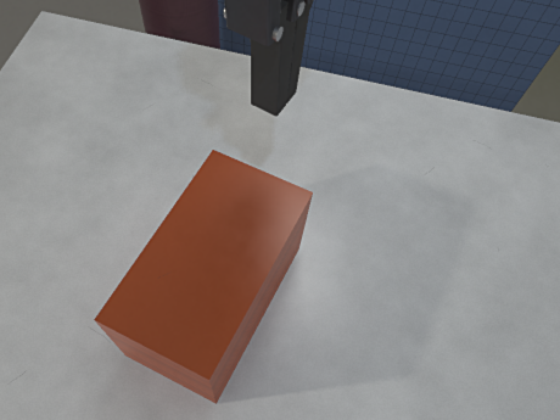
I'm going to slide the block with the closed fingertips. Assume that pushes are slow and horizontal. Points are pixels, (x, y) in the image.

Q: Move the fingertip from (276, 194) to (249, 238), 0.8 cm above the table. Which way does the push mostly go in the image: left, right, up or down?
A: down

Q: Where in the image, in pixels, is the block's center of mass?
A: (214, 278)

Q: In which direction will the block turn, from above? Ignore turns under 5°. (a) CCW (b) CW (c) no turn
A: c
